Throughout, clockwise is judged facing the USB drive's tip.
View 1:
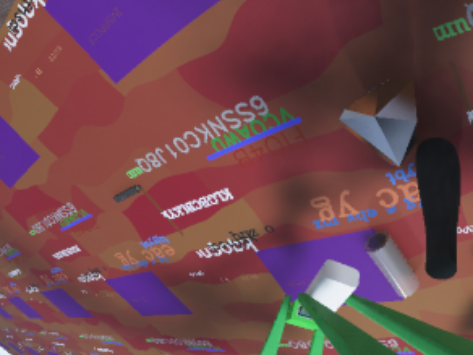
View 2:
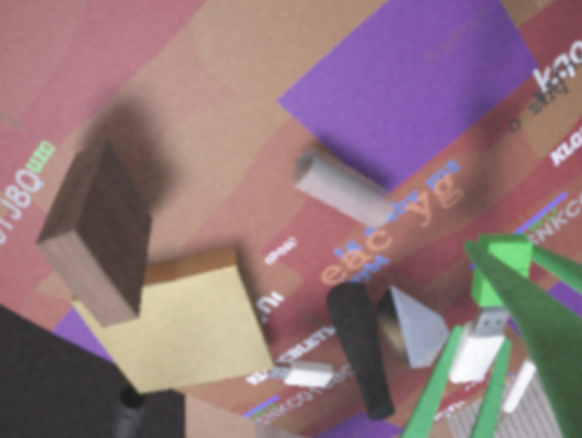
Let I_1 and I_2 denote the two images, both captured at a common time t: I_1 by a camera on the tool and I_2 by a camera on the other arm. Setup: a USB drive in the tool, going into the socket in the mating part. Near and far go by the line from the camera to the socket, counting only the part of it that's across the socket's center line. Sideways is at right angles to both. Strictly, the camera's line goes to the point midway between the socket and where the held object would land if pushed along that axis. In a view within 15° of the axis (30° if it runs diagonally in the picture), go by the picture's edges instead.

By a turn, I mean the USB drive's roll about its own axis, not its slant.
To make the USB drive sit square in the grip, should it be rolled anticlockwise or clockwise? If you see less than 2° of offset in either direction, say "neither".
Clockwise

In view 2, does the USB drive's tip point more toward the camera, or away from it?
Toward
